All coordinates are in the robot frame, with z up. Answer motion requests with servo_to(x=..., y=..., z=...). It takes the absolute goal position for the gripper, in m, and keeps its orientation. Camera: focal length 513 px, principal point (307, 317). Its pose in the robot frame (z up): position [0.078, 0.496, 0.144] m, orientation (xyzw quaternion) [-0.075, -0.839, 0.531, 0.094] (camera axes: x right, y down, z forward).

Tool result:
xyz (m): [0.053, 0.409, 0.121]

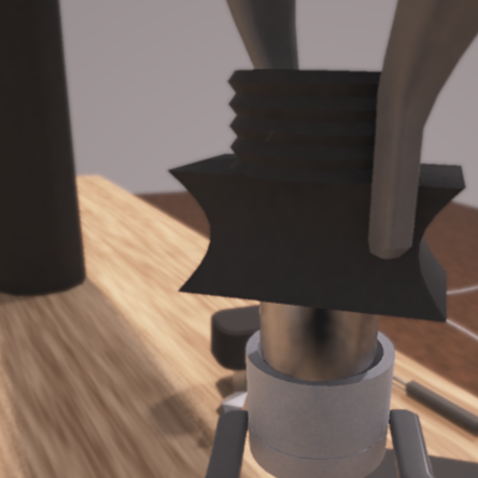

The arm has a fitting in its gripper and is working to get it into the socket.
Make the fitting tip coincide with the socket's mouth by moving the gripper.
servo_to(x=0.051, y=0.405, z=0.120)
